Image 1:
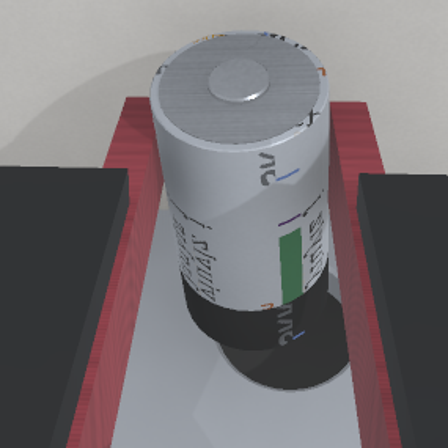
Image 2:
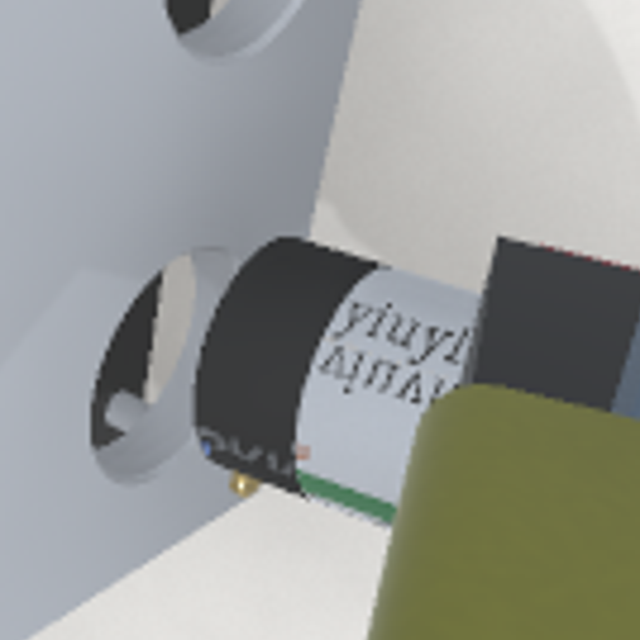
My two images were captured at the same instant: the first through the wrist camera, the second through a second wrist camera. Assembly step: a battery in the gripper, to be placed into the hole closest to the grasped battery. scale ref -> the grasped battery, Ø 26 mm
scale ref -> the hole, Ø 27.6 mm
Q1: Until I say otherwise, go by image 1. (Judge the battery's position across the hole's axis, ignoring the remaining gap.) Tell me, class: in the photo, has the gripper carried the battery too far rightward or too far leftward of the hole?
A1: It has carried it too far leftward.

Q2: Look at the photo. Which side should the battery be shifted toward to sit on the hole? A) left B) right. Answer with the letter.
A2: B

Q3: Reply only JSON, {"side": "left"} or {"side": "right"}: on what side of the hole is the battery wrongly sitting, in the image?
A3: {"side": "left"}

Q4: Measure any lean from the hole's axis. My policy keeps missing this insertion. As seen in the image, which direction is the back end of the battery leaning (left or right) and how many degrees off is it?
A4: Left, 4 degrees

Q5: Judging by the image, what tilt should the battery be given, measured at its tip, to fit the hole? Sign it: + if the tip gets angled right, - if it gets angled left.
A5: -4°

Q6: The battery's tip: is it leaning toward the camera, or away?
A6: toward

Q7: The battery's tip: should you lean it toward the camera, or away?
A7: away
